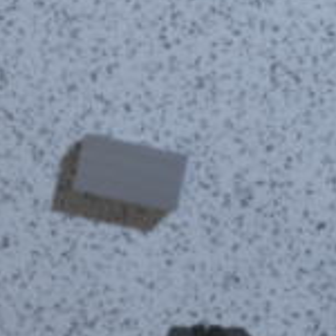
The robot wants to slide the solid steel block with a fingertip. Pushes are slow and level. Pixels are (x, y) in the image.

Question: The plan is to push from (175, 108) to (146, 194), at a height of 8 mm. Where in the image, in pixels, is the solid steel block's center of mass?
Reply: (131, 171)

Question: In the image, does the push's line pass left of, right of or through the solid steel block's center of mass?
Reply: Right of it

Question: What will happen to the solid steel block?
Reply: It slides, and turns clockwise by about 55° (seen from above).
